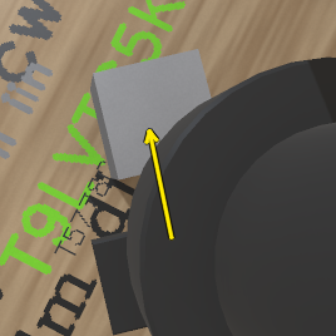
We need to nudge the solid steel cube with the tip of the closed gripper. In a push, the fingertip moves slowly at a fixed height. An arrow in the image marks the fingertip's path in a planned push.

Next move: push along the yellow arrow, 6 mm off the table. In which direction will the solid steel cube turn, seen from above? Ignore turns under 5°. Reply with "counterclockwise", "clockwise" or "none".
none

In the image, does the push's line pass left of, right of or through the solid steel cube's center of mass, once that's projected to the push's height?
Through it

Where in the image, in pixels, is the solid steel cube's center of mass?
[151, 118]

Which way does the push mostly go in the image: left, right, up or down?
up

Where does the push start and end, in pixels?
From [171, 237] to [149, 131]
